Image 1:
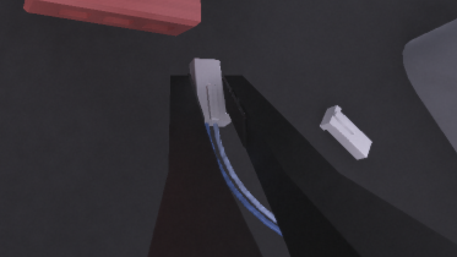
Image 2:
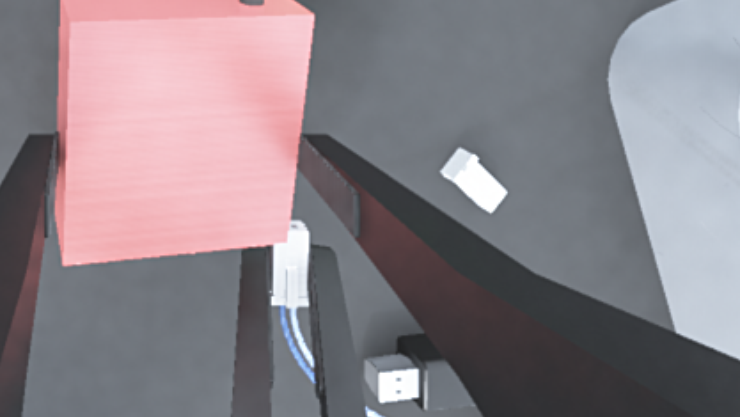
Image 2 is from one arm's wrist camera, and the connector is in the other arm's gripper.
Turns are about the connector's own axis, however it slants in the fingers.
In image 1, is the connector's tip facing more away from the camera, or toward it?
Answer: away
